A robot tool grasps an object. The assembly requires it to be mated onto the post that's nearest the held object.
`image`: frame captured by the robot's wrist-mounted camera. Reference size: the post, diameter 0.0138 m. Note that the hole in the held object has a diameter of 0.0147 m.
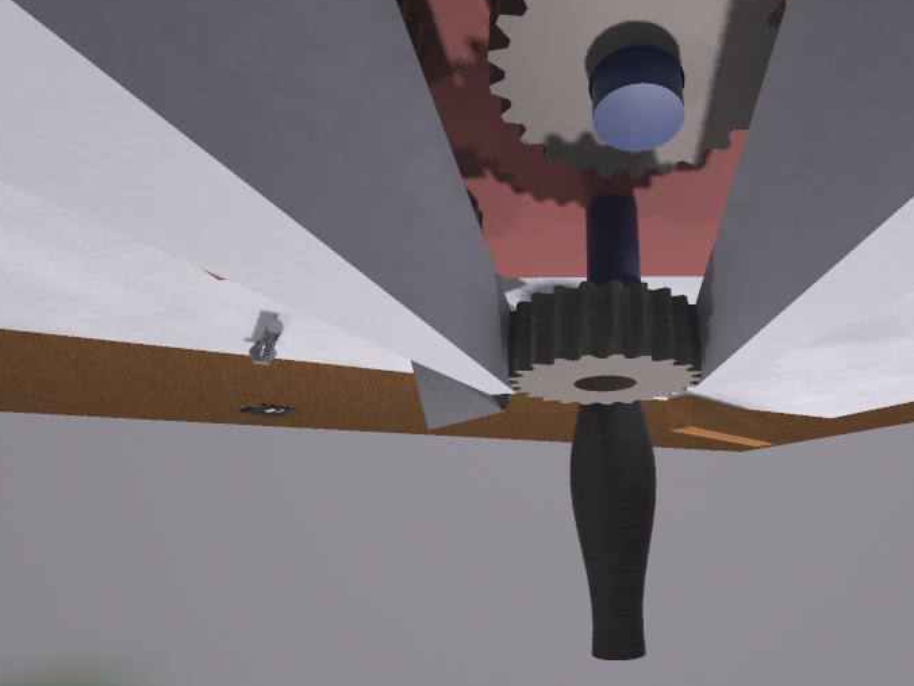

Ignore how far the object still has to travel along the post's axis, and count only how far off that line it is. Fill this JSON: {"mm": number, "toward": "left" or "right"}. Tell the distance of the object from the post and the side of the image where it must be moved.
{"mm": 3.0, "toward": "right"}
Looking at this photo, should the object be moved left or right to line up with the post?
It should be moved right.
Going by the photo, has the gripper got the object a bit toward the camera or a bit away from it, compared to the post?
A bit toward the camera, 3.3 mm.
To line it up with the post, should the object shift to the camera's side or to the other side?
the other side
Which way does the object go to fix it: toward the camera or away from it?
Away from the camera, 3.3 mm.
